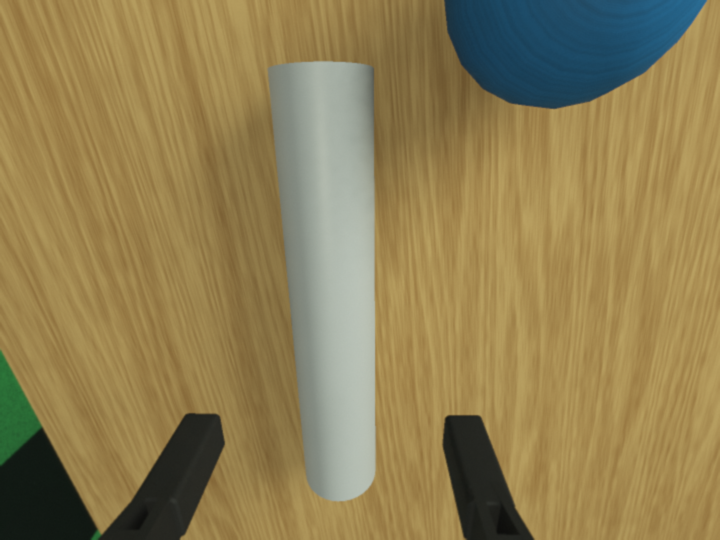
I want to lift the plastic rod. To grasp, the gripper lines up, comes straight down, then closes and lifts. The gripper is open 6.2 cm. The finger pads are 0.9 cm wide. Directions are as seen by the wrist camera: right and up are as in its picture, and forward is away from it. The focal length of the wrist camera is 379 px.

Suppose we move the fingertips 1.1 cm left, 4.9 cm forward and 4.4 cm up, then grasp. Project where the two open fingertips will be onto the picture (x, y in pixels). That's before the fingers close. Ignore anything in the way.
[238, 272] and [388, 272]

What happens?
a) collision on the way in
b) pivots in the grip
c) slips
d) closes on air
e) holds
e
